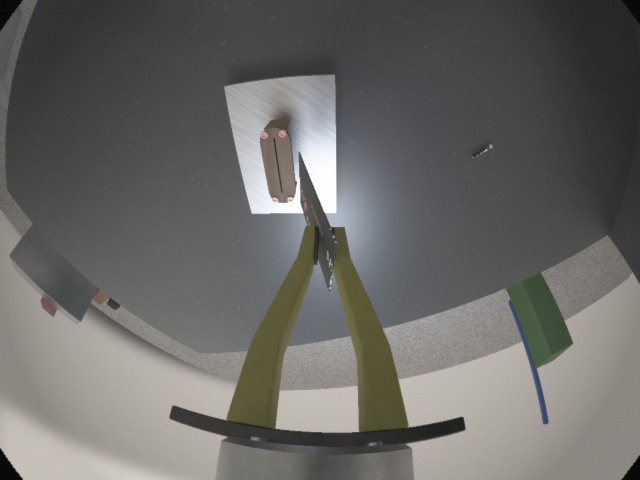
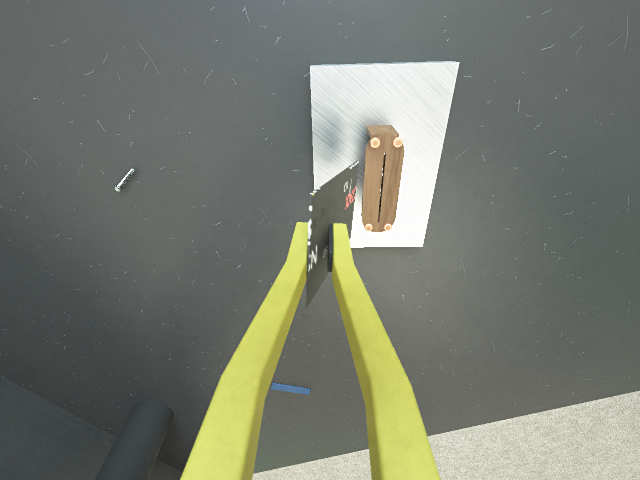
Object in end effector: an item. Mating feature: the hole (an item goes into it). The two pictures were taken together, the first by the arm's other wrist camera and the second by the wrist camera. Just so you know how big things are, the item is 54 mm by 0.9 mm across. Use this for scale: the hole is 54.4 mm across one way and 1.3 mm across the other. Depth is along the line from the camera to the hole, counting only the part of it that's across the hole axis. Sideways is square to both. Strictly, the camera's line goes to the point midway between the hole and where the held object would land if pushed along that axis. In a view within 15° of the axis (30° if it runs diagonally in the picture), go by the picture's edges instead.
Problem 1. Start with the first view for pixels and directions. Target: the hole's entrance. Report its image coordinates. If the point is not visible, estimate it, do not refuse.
(278, 166)

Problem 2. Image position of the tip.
(299, 180)

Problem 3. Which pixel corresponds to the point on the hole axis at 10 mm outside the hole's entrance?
(275, 171)

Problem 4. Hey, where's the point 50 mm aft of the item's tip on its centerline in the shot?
(316, 225)

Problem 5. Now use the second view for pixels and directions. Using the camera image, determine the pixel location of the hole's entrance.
(381, 190)

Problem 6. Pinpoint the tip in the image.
(354, 200)

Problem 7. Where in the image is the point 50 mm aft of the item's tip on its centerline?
(332, 226)

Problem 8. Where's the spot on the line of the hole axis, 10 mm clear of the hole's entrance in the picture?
(383, 196)

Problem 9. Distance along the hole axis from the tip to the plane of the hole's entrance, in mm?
21.6 mm

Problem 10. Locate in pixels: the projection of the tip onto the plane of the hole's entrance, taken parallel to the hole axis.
(352, 187)

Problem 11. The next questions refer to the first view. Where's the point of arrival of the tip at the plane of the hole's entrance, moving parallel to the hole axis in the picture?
(302, 167)

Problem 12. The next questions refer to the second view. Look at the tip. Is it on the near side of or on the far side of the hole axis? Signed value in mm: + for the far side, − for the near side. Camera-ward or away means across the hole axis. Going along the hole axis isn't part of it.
-8.7

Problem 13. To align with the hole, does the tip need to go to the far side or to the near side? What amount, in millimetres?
Far side, 8.7 mm

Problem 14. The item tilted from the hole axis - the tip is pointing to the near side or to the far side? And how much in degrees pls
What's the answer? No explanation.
Far side, 14°

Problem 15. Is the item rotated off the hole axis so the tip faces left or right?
Right

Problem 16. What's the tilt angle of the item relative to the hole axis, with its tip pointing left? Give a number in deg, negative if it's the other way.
-14

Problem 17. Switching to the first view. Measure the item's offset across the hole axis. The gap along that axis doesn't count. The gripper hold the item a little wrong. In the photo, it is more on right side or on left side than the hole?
Right side

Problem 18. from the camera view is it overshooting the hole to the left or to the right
to the right
